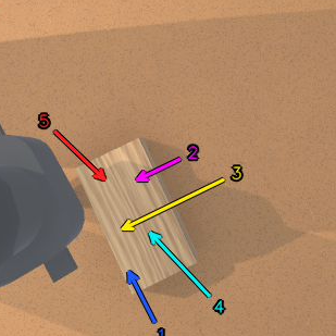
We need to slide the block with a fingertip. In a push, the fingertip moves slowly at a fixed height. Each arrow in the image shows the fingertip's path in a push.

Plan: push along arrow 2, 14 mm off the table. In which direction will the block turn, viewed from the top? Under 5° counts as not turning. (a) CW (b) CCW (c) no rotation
b
